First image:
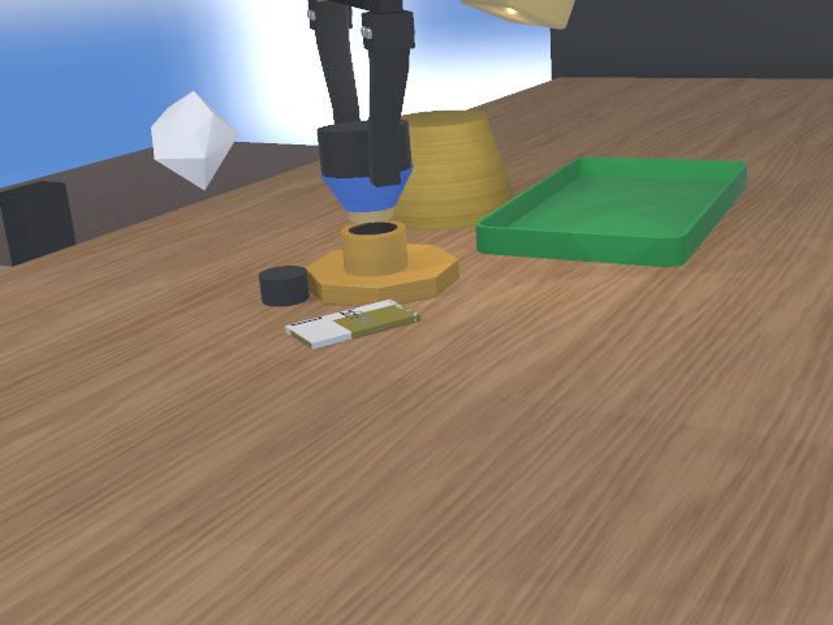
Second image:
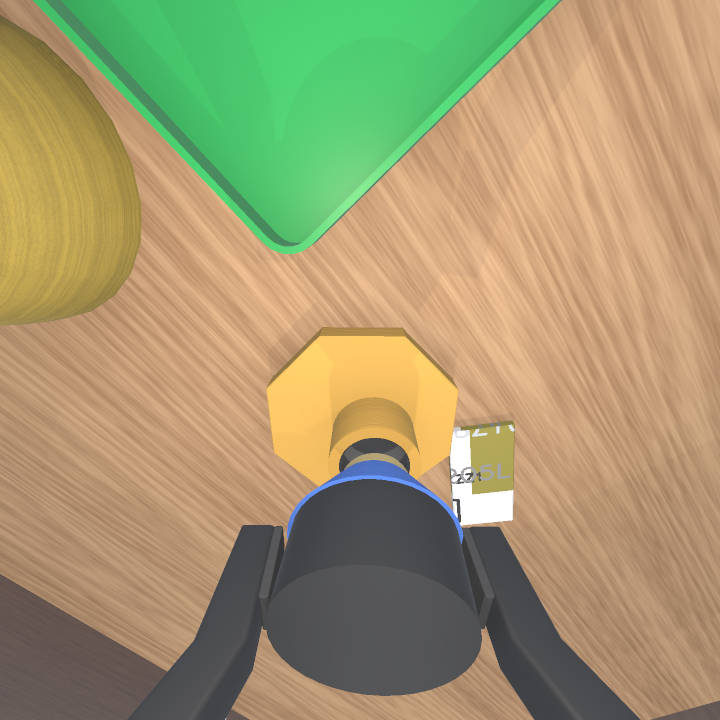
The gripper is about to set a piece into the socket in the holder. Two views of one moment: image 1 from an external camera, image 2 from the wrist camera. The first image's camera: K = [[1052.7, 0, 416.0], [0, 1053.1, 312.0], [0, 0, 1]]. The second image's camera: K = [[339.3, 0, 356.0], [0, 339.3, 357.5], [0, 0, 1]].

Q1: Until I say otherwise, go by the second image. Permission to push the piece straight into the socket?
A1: Not yet. Swing the piece's rear end 3° to the right, pivoting on its leading end. Then push it straight in.
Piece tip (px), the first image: [371, 218]
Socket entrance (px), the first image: [373, 228]
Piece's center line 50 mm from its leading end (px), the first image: [362, 127]
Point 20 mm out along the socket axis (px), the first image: [370, 193]
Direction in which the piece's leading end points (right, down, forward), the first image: [0.08, 0.96, 0.28]
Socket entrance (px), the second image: [374, 467]
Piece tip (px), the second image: [375, 479]
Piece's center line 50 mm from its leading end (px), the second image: [371, 632]
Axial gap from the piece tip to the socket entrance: 5.9 mm
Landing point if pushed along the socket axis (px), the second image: [375, 467]
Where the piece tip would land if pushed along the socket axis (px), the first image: [372, 228]
